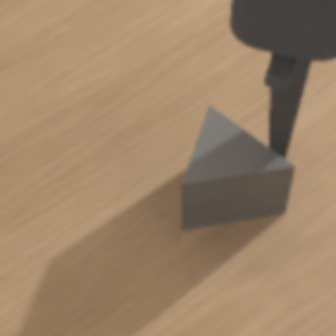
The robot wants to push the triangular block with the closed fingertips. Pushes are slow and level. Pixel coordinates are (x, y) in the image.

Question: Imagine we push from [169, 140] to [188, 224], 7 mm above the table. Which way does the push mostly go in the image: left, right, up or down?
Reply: down

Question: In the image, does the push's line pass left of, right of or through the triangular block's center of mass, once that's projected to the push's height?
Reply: Left of it

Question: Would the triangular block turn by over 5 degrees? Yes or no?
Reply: Yes
